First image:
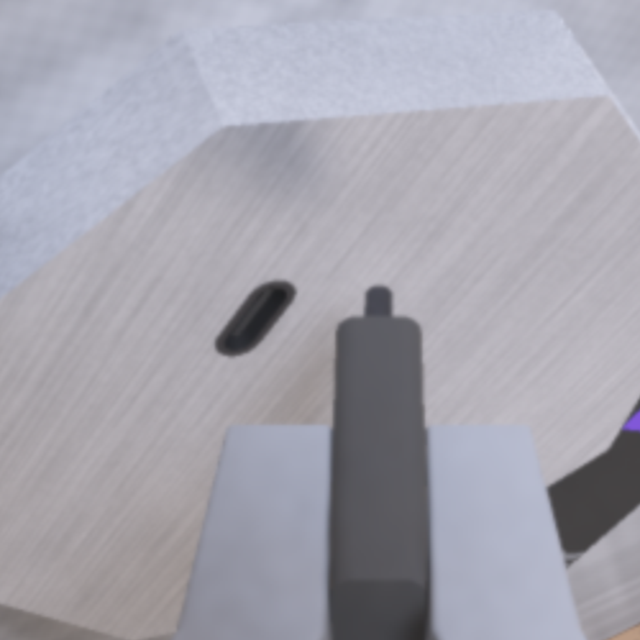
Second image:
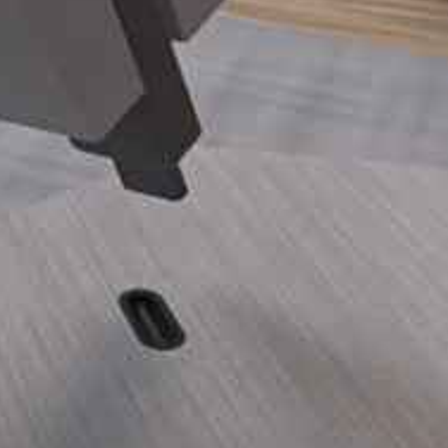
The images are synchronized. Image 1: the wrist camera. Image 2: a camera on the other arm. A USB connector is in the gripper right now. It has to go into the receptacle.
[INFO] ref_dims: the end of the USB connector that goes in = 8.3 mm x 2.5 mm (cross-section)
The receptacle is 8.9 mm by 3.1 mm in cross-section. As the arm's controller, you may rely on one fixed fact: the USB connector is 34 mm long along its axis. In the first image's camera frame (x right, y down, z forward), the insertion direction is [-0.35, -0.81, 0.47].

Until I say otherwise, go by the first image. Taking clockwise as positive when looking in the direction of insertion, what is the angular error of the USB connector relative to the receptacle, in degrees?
-34°
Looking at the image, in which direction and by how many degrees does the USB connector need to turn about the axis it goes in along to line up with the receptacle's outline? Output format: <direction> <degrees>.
clockwise 34
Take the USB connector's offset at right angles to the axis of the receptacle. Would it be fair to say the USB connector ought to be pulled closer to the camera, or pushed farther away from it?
pushed
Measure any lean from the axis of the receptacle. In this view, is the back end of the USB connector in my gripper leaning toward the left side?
Yes
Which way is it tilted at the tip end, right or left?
right
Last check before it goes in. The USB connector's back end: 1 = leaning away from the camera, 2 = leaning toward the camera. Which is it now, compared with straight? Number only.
2
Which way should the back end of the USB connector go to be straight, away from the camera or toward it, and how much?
Away from the camera, 16 degrees.
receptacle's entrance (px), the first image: [255, 319]
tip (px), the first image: [378, 319]
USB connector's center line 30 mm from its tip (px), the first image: [378, 592]
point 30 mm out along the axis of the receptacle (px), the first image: [365, 591]
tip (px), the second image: [155, 189]
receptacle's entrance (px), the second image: [151, 318]
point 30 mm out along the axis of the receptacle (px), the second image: [178, 52]
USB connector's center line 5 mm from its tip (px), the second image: [142, 154]
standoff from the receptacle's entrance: 8.6 mm
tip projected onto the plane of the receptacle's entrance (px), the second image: [149, 257]
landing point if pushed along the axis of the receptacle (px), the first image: [345, 248]
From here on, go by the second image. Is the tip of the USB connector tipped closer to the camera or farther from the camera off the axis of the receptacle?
farther
